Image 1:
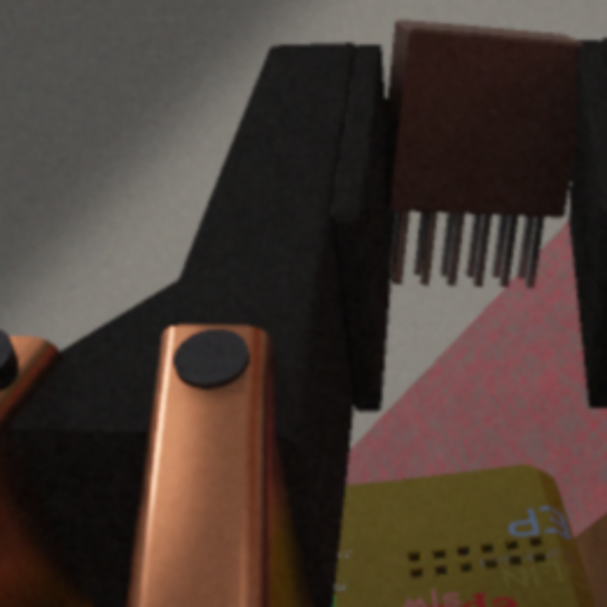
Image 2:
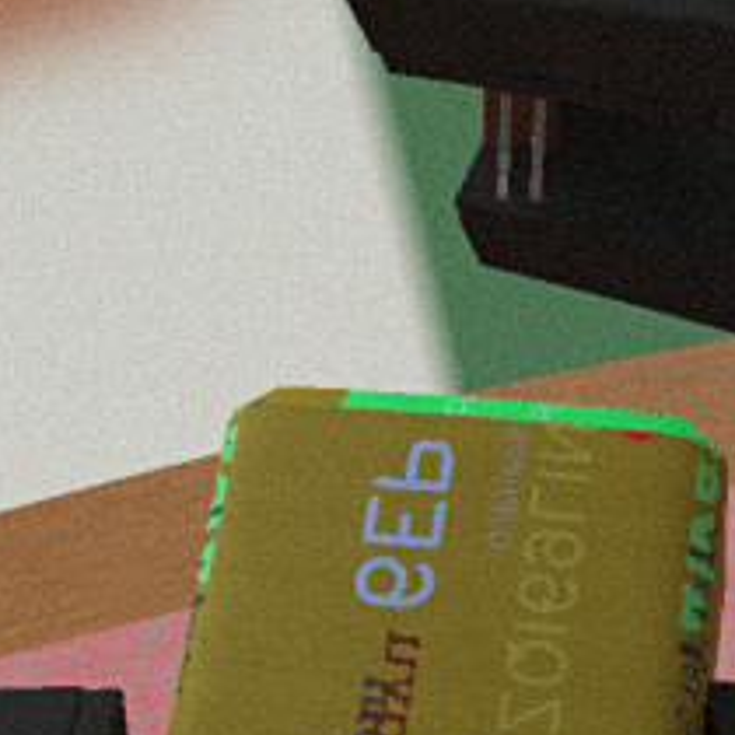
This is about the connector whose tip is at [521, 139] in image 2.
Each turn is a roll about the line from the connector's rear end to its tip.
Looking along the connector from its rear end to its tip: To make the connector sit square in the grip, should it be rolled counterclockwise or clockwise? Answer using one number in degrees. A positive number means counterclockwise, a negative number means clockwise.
-16
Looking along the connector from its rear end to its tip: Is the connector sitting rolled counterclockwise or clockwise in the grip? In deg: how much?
counterclockwise, 16°
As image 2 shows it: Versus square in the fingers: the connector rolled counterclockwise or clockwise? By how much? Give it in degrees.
clockwise, 16°
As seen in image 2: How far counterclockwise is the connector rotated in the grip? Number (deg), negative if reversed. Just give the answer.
-16
